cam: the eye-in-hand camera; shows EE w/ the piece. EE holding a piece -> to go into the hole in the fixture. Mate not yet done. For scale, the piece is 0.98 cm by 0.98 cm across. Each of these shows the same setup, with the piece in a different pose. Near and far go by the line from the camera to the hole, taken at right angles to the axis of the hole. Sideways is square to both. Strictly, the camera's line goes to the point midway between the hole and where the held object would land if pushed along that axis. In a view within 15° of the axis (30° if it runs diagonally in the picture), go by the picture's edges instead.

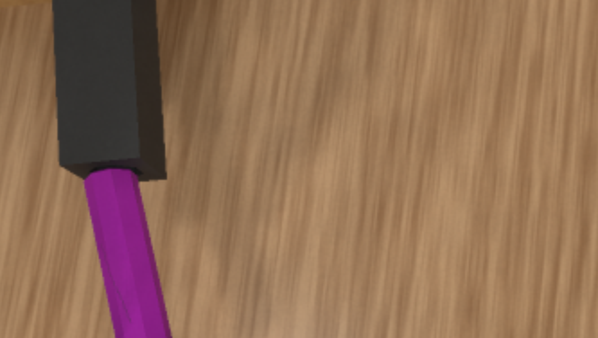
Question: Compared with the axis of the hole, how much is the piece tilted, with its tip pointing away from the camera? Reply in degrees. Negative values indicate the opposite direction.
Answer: 5
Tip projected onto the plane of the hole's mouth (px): (109, 171)
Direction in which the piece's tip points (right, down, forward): [-0.26, -0.96, 0.14]

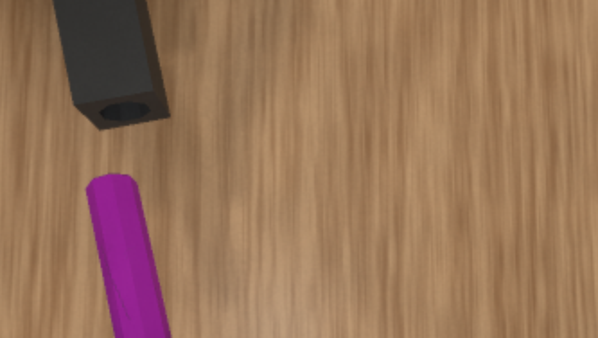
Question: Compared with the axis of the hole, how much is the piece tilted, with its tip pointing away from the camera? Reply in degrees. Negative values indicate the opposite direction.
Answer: 11
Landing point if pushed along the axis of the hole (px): (98, 118)
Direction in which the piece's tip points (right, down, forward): [-0.29, -0.92, 0.25]

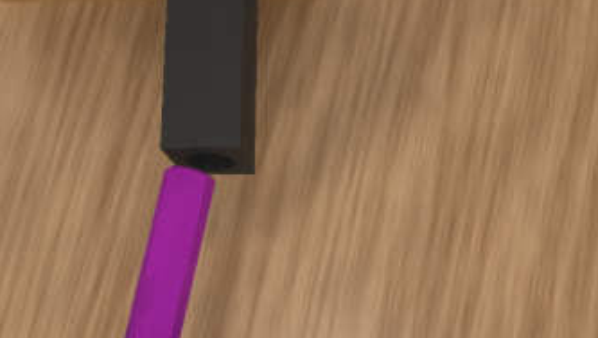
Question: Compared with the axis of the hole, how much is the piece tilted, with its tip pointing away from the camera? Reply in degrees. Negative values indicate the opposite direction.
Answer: -5
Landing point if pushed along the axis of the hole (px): (191, 158)
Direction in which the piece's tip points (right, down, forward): [0.18, -0.97, 0.15]

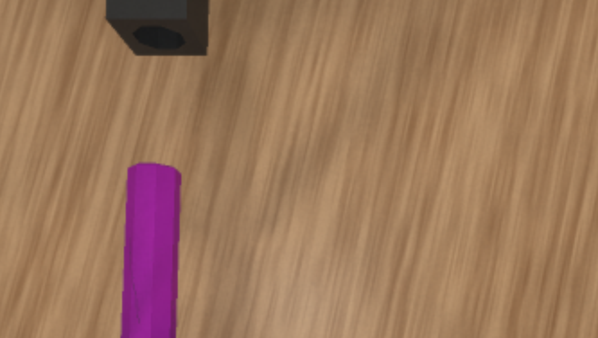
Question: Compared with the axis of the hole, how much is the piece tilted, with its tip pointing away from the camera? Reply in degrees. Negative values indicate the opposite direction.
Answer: 0
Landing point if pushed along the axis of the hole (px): (159, 38)
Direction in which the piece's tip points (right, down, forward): [0.00, -0.99, 0.10]

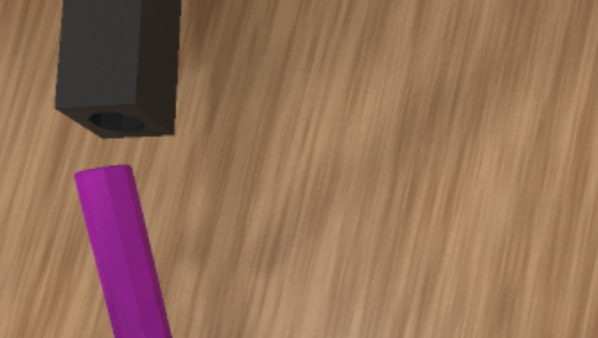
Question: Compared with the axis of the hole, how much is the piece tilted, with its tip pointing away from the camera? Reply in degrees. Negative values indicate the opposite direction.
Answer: -12
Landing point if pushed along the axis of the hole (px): (106, 117)
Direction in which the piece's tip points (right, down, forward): [-0.17, -0.97, -0.16]

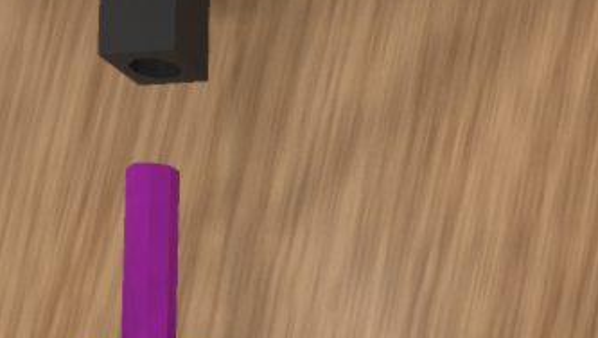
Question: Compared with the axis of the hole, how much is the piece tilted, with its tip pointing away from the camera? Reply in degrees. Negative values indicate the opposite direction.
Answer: 0
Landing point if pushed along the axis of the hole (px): (155, 68)
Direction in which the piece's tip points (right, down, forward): [0.00, -1.00, 0.08]

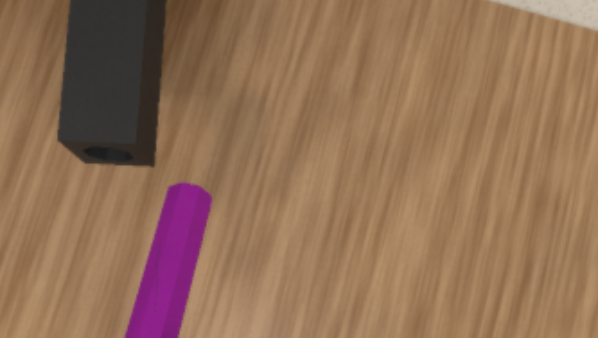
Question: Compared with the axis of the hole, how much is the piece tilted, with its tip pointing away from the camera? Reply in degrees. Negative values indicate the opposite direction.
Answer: 19
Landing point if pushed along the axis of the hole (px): (192, 162)
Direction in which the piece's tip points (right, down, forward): [0.08, -0.88, 0.47]

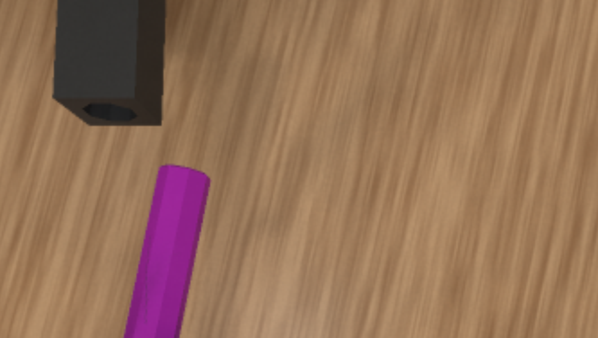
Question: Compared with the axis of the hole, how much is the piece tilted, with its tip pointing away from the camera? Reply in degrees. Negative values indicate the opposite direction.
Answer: -4
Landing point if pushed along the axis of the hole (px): (187, 112)
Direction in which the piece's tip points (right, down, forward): [0.17, -0.98, 0.09]
